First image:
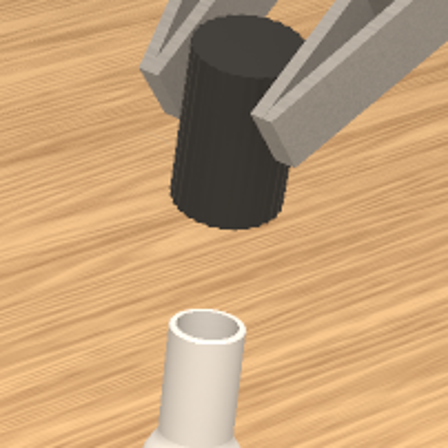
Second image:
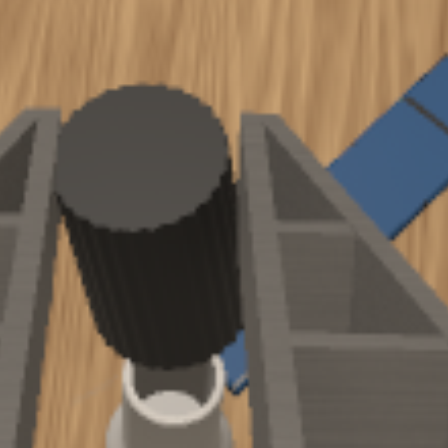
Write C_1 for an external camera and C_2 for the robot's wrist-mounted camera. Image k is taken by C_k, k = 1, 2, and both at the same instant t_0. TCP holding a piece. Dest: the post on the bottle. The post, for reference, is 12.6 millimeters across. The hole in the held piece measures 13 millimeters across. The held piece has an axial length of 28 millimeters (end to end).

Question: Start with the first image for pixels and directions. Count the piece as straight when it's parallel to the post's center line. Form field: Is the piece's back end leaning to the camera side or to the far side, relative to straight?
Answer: The back end leans 10.7° to the camera side.
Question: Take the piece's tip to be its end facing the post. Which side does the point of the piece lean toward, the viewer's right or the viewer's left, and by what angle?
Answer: The viewer's left, 2.1°
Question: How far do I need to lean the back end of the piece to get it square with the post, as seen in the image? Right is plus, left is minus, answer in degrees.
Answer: -2.1°
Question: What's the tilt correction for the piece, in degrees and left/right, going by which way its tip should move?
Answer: 2.1° right
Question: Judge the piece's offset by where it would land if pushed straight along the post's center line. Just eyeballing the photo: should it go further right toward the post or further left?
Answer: It should go further left.
